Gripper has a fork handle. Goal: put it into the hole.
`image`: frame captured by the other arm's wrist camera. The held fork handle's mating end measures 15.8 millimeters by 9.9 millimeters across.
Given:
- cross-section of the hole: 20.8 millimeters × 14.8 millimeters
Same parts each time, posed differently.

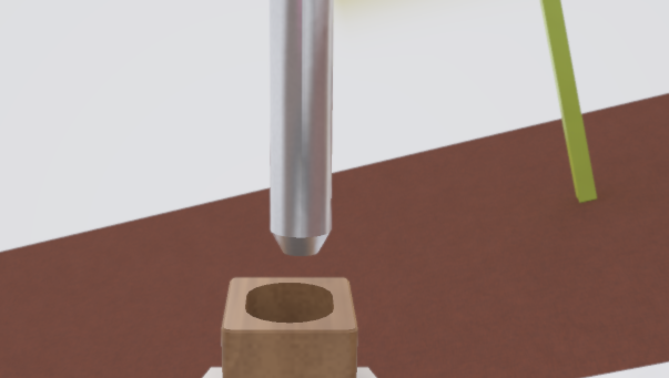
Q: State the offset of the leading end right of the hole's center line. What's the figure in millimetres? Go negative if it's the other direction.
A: 1.8

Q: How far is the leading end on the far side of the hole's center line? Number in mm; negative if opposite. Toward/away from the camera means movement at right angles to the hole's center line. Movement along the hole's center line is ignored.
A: 0.0

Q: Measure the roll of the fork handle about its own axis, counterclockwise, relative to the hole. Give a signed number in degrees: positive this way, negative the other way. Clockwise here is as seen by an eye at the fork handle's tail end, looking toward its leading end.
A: 0.0

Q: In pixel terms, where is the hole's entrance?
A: (289, 301)

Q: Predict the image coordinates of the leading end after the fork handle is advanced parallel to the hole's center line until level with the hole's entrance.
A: (300, 301)

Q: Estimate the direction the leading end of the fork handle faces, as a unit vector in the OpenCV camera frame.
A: [0.00, 0.96, 0.29]

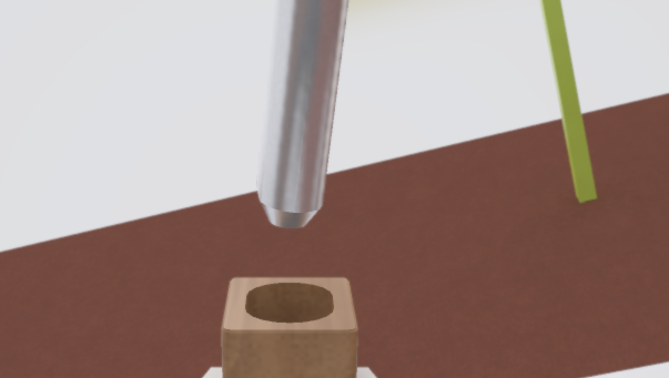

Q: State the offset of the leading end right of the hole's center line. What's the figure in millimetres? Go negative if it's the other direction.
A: -0.5

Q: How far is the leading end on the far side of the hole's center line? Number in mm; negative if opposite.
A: -7.5

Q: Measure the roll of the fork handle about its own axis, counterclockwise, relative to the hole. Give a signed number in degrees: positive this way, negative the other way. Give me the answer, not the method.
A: 5.9

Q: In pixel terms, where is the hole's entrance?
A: (289, 301)

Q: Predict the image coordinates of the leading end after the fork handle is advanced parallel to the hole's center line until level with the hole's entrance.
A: (286, 316)

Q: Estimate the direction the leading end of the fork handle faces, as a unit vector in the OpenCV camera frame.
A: [-0.10, 0.90, 0.43]
